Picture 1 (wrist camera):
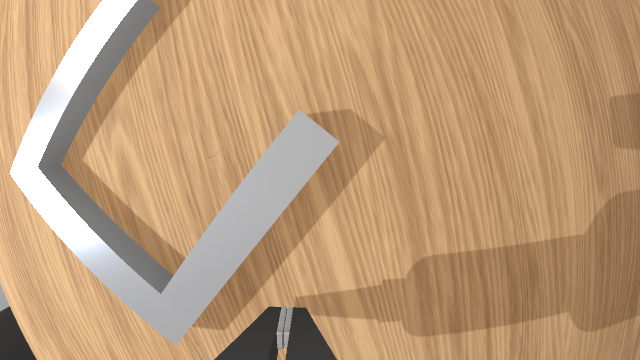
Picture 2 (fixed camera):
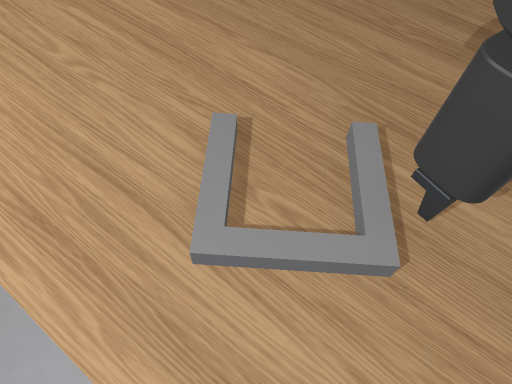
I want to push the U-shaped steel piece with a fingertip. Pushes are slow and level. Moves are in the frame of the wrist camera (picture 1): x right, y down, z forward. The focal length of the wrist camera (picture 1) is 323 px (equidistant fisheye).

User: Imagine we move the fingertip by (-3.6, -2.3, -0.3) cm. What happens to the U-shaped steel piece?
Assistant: It slides along with almost no turn.
